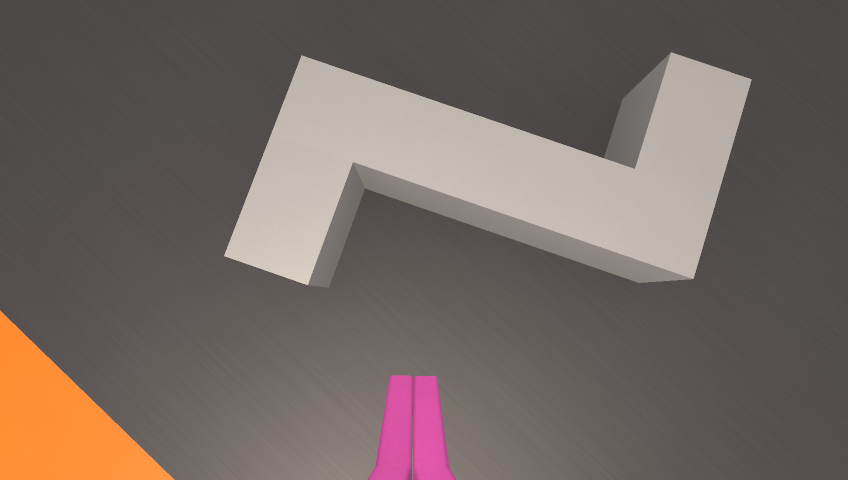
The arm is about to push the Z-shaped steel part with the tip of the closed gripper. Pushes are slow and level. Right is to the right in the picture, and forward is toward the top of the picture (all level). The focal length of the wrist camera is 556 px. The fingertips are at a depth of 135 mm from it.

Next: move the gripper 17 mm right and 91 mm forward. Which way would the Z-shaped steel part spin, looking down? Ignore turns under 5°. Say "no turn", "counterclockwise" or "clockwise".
clockwise
